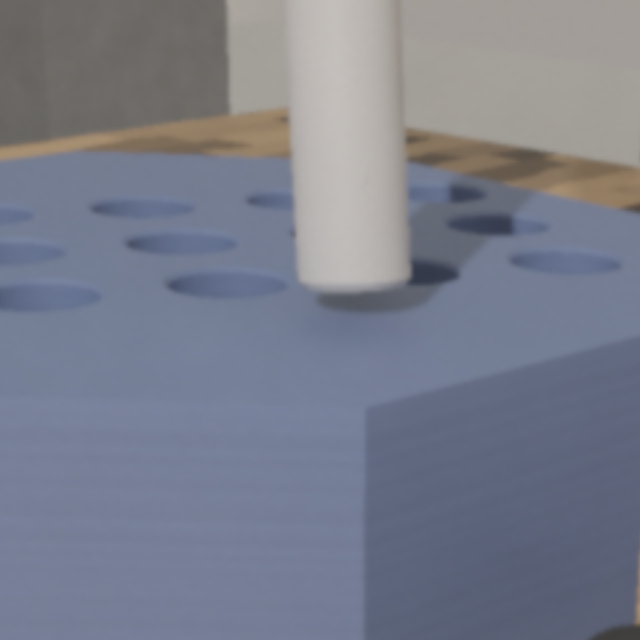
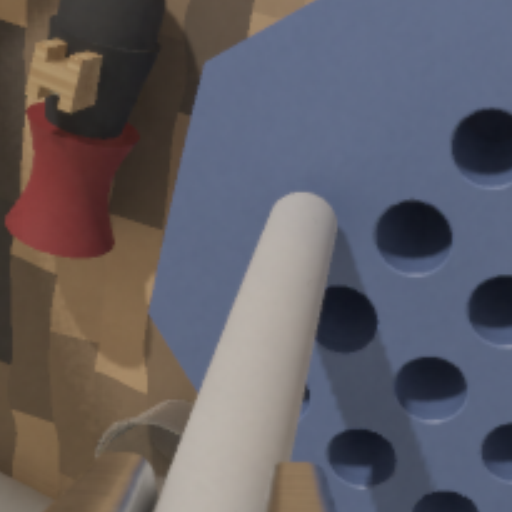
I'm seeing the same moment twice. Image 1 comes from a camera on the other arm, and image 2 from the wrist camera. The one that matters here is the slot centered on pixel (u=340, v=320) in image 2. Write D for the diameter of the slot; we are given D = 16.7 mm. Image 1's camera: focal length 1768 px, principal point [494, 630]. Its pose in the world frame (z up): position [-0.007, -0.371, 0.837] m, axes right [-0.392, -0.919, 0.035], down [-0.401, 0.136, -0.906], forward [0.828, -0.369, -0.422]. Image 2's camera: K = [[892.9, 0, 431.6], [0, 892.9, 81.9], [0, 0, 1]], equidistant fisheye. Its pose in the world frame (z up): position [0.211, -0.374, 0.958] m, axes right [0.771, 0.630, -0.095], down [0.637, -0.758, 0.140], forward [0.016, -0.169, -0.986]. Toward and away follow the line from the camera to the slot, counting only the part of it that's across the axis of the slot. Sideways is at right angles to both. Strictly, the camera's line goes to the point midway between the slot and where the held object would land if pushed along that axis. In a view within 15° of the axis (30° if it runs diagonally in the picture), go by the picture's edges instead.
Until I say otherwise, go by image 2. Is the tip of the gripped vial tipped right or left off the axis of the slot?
Left

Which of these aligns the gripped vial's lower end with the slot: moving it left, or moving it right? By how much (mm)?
Right, 18.2 mm

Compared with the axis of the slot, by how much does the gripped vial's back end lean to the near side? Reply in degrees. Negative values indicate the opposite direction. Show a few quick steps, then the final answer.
Tip at [303, 222]
50 mm back along its center line: [268, 338]
If it were straight, that would be at [233, 310]
The difference has a component of 5.7 px to the far side
At about 5.28 px/mm, that's 5.7 / 5.28 = 1.1 mm
Its back end leans asin(1.1 / 50) = 1° that way, so its tip points to the near side
So: -1

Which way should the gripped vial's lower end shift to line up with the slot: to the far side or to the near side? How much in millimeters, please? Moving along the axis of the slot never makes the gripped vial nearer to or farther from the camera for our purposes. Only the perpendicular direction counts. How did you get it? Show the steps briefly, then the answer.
Image 2: tip at [303, 222], slot at [340, 320]
Image 1: tip at [354, 286], slot at [403, 270]
Let g be the gap along the axis, d the offset away from image 2's camera, and s the offset to the right in image 2
s ≈ -18.2 mm
In image 2 it looks -15.4 mm out along the axis: 0.44 g + 0.89 d + 0.09 s = -15.4
In image 1 it looks -2.1 mm out along the axis: 0.97 g + 0.11 d + 0.21 s = -2.1
Solving: g = 3.7 mm, d = -17.3 mm
So: Far side, 17.3 mm
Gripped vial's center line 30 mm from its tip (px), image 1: [344, 46]
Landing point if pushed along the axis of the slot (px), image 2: [307, 217]
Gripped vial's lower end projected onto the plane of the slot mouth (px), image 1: [354, 313]

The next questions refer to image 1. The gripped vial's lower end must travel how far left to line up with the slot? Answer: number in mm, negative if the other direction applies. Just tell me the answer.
-6.6

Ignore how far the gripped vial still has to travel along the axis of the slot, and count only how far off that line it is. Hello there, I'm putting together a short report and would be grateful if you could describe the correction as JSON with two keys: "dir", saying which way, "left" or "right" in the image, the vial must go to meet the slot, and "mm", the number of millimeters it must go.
{"dir": "right", "mm": 6.6}
